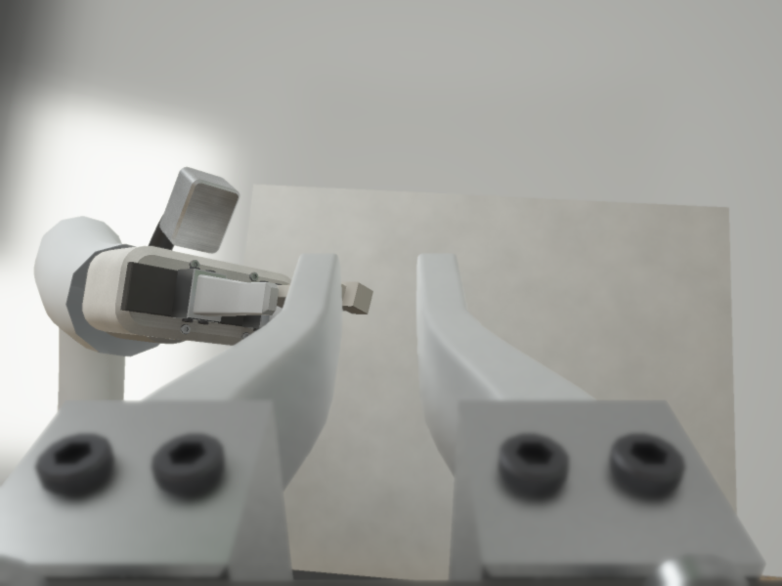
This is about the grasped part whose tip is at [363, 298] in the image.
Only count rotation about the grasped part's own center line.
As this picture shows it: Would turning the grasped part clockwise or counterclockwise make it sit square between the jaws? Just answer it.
counterclockwise
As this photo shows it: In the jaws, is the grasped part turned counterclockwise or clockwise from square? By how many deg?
12 degrees clockwise
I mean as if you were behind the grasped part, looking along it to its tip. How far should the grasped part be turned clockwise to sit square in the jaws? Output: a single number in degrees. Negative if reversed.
12
